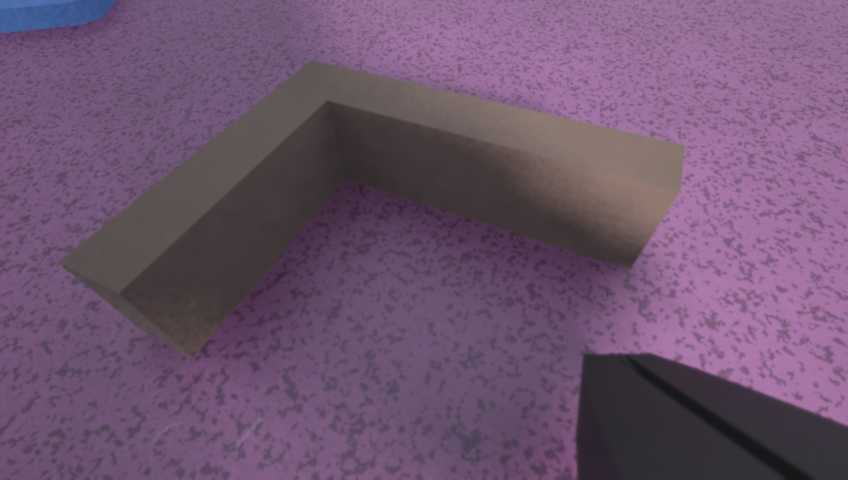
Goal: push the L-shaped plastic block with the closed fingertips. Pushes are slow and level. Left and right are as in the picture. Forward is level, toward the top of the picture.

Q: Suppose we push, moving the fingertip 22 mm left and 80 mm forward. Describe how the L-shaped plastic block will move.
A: It slides, and turns counterclockwise by about 20° (seen from above).
